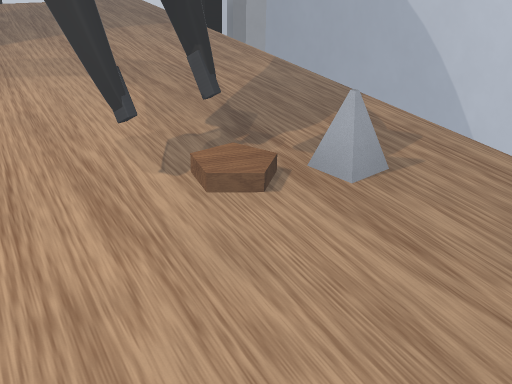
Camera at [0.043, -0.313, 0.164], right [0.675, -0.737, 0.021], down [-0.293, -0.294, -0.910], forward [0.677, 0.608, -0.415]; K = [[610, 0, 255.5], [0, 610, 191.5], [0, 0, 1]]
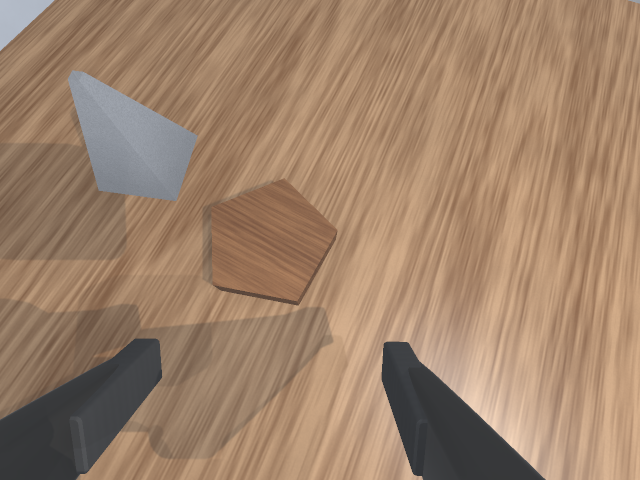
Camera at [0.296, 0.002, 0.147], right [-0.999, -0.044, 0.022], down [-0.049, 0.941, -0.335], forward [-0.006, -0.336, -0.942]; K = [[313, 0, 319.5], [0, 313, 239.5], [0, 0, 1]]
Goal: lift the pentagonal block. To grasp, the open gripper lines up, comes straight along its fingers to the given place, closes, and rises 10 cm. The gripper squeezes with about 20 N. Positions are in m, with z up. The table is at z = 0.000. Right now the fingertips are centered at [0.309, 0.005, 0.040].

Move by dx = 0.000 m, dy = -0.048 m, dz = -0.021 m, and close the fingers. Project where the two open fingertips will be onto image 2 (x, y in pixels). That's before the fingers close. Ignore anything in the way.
[207, 238] and [369, 241]

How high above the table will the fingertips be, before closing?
0.019 m

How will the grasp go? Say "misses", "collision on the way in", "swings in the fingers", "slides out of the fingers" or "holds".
misses

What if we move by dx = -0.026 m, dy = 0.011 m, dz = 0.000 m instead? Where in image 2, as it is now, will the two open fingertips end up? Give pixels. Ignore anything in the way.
[240, 401] and [468, 403]

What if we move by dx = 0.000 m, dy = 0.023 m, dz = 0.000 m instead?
[144, 444] and [383, 445]
